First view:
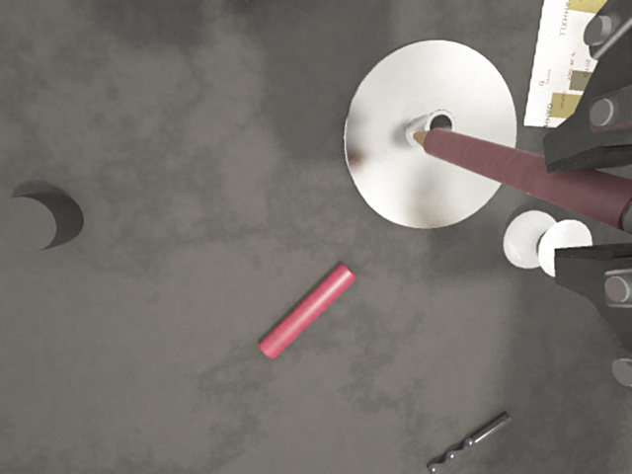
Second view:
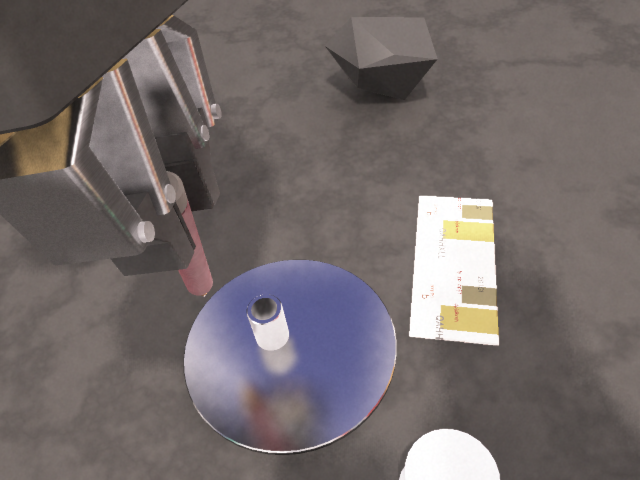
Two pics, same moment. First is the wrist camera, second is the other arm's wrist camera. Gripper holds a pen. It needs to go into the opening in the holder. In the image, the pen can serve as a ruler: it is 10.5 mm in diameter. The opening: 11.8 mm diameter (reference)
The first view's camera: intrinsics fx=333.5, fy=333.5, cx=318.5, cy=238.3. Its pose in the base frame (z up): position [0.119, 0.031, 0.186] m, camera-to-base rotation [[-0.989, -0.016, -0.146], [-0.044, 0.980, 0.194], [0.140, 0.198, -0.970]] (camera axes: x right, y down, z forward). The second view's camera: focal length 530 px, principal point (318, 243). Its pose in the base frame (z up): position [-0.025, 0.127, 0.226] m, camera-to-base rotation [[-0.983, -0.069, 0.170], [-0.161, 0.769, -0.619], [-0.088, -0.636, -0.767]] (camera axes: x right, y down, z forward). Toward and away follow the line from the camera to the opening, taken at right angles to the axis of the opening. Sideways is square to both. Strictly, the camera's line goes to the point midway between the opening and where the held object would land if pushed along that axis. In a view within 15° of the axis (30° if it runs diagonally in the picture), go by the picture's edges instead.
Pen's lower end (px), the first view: (410, 133)
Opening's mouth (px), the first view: (441, 127)
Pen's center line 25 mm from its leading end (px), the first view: (448, 146)
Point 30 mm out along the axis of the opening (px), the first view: (478, 117)
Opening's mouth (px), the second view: (264, 308)
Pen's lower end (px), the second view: (204, 295)
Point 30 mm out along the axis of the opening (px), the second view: (251, 268)
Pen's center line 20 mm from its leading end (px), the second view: (198, 280)
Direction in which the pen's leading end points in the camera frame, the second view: [-0.09, 0.38, 0.92]
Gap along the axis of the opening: 16 mm
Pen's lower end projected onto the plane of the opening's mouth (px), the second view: (213, 315)
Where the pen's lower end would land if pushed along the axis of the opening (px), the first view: (396, 137)
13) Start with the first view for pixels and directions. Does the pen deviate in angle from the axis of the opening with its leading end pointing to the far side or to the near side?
Near side
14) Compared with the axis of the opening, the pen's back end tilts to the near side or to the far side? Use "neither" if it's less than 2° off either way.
Far side
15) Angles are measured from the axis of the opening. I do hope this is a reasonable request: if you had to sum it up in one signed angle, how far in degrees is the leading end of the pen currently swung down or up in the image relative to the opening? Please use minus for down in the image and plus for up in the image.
+18°
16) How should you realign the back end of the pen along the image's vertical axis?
Tilt it up
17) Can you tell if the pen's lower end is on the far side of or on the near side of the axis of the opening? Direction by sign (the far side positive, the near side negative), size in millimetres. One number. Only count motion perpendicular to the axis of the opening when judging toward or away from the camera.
-23
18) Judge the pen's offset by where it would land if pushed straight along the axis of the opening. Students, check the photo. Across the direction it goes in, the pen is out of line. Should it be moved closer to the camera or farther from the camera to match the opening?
Farther
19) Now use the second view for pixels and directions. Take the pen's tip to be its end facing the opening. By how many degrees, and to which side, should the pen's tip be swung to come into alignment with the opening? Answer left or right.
2 degrees, right
